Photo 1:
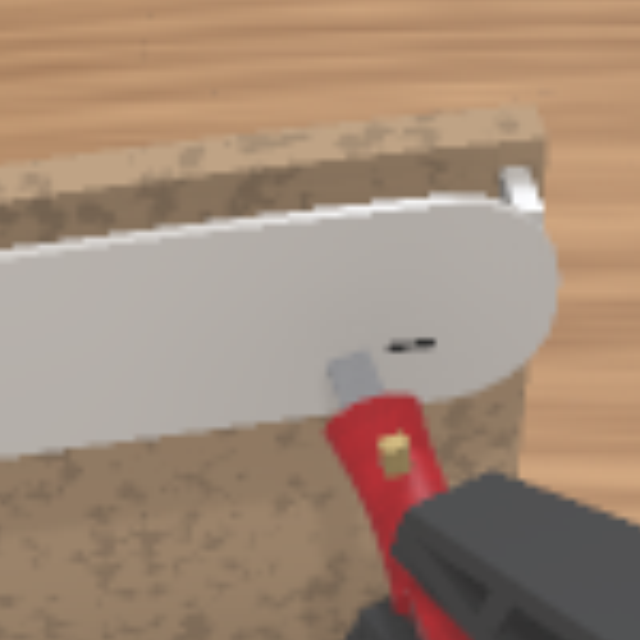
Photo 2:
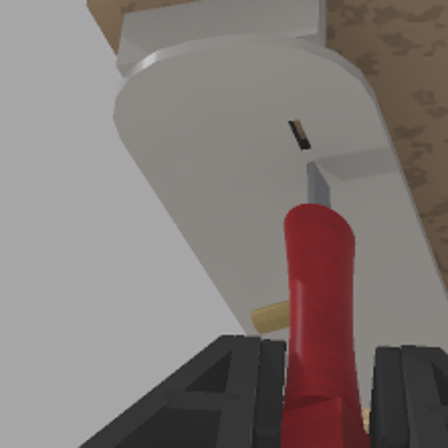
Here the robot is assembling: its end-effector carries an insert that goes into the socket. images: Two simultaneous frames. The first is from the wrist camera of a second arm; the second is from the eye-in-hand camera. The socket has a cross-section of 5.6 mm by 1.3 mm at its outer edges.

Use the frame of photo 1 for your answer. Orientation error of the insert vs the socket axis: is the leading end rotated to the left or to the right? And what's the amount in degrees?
7 degrees left
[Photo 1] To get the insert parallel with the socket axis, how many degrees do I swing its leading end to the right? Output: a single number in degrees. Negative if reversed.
7
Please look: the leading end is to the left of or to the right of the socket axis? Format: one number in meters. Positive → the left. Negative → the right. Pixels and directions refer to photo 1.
0.0073
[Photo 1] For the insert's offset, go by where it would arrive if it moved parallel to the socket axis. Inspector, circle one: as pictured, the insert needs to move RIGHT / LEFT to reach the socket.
Right
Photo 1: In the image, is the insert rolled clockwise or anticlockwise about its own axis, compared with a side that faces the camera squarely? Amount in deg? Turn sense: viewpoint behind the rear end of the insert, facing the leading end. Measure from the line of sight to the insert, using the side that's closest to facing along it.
Can't tell exactly from this view: probably between 48 degrees clockwise and 1 degree clockwise. A closer look or another angle would help.
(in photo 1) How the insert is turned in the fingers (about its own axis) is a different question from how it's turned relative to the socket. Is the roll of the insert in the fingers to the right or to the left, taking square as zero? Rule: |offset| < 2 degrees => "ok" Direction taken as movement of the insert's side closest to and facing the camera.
Left
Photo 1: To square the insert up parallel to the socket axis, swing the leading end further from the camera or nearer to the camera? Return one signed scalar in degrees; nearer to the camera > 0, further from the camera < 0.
-6
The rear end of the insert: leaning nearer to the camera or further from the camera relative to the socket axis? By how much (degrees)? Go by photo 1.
6 degrees further
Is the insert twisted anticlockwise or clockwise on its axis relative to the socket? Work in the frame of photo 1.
Anticlockwise
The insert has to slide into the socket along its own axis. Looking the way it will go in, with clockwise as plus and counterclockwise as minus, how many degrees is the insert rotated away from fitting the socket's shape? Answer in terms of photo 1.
-8°
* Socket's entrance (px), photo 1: [410, 345]
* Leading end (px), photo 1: [345, 358]
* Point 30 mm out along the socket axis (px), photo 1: [467, 548]
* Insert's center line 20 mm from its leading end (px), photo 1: [404, 493]
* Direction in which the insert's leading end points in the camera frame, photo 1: [-0.28, -0.80, 0.53]
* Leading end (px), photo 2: [318, 174]
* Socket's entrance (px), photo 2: [300, 135]
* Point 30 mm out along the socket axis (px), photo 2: [291, 386]
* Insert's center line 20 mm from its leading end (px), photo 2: [321, 315]
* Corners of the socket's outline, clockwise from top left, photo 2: [287, 121], [299, 119], [312, 148], [301, 150]
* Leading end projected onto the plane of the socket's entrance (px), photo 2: [318, 171]
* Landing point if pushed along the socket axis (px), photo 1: [345, 355]
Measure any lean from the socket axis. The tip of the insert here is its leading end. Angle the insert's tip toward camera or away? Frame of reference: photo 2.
toward
